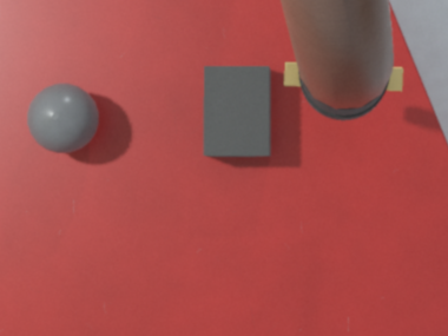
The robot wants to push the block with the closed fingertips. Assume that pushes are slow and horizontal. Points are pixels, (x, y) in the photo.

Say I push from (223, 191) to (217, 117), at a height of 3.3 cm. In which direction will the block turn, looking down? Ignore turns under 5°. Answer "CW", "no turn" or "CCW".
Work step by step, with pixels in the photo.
In the photo, it goes mostly up.
The center of mass is at (237, 111).
The push's line passes left of the center of mass.
Pushing up, left of the center of mass, turns it clockwise.
Answer: CW
